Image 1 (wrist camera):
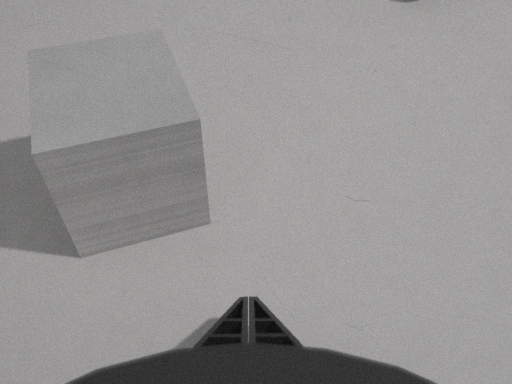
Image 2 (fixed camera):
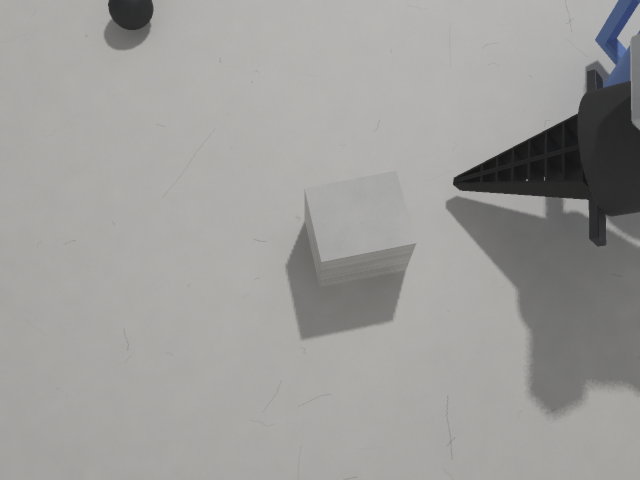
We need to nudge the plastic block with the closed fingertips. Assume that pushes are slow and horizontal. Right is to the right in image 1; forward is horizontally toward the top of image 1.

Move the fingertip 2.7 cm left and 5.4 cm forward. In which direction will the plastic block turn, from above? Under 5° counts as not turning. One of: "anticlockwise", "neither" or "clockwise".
anticlockwise

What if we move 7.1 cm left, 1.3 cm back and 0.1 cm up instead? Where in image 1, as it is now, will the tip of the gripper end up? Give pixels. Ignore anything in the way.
(12, 348)

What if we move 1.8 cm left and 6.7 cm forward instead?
(207, 167)

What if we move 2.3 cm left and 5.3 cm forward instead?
(191, 190)

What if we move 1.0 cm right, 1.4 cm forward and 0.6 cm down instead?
(278, 282)

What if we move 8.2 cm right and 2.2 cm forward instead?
(477, 256)

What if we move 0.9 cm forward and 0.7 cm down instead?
(250, 299)
